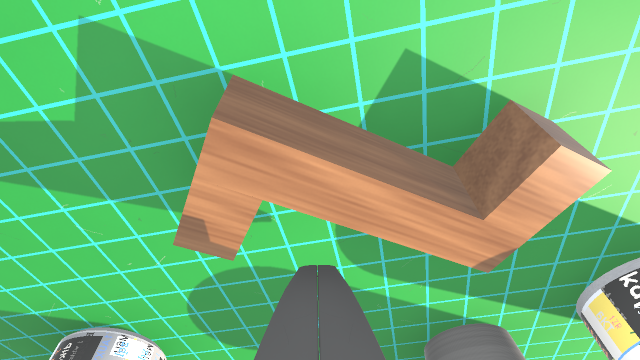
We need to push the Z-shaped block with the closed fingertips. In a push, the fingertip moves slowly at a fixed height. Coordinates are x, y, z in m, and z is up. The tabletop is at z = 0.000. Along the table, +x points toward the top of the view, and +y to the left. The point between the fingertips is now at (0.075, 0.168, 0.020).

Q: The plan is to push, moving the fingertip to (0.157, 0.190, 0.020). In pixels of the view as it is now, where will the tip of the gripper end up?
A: (236, 85)

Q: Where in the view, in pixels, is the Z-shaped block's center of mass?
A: (370, 181)

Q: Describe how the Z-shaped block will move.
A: It slides, and turns clockwise by about 35° (seen from above).

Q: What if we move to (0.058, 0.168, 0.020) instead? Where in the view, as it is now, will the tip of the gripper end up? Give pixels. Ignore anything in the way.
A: (317, 290)
